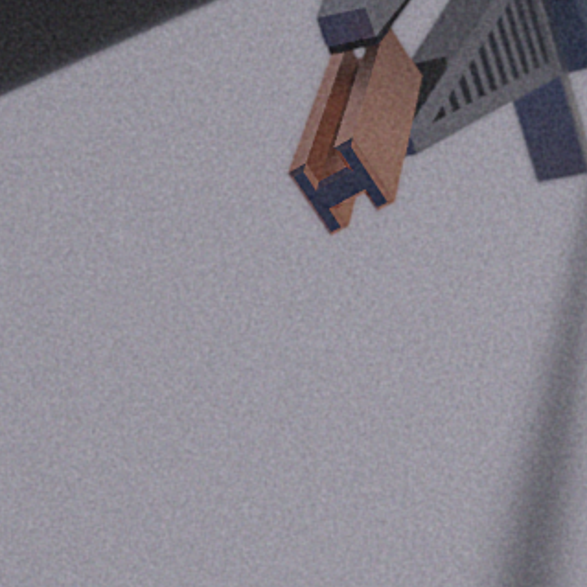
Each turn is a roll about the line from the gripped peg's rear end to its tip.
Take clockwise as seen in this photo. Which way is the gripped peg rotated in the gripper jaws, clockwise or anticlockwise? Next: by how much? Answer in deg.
13° anticlockwise
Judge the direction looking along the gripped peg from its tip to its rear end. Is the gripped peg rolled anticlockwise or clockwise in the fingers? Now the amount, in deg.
13° anticlockwise
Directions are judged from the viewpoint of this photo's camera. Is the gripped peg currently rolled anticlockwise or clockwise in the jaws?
Anticlockwise
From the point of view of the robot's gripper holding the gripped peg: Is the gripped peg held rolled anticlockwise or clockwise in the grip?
Clockwise
